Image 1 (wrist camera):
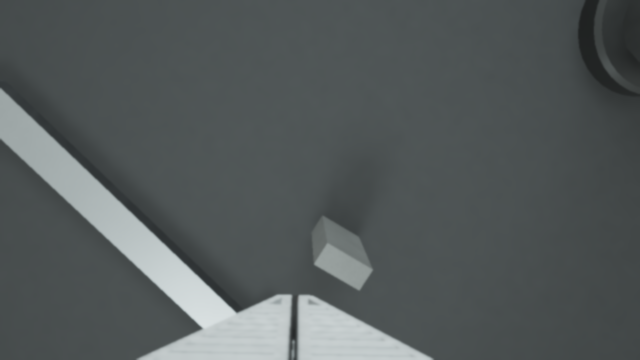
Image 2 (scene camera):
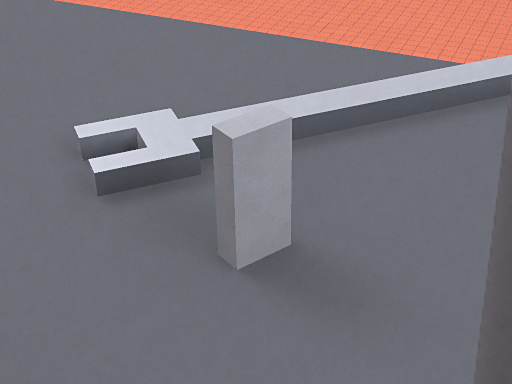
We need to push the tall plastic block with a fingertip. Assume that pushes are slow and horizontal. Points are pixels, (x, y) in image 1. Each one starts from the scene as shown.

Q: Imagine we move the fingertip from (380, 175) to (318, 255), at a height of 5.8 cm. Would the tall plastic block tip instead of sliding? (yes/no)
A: yes

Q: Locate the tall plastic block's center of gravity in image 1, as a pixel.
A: (338, 249)

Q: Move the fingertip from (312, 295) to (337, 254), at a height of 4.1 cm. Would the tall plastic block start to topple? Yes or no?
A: Yes
